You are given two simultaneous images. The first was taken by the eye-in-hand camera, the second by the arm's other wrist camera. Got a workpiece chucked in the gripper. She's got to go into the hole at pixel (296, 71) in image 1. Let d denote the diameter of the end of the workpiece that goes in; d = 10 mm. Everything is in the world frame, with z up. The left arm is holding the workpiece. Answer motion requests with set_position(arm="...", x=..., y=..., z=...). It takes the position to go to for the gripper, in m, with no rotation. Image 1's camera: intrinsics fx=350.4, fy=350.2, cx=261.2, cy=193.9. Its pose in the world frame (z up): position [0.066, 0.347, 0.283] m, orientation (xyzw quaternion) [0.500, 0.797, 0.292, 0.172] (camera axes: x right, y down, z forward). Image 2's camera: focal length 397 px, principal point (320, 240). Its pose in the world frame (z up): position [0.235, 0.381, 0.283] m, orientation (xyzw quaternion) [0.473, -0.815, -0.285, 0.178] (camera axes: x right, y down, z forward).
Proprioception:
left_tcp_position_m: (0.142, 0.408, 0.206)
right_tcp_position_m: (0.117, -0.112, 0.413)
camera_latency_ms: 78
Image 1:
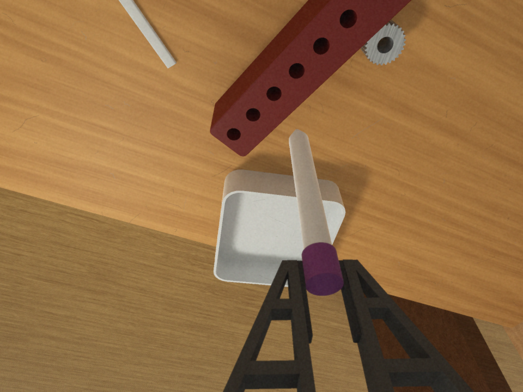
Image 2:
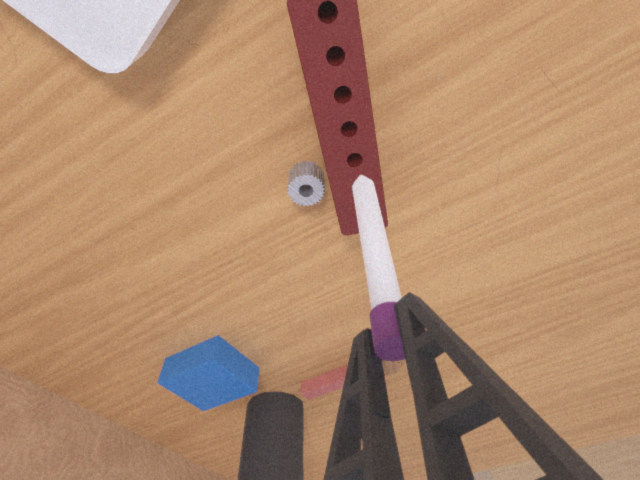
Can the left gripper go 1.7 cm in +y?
set_position(arm="left", x=0.142, y=0.425, z=0.206)
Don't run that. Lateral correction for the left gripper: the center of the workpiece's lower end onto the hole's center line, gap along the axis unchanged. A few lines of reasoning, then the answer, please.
Now at (0.142, 0.408, 0.206)
Move by (-0.007, 0.004, 0.000)
x: 0.142 - 0.007 = 0.135
y: 0.408 + 0.004 = 0.412
z: 0.206 + 0.000 = 0.206
So: set_position(arm="left", x=0.135, y=0.412, z=0.206)
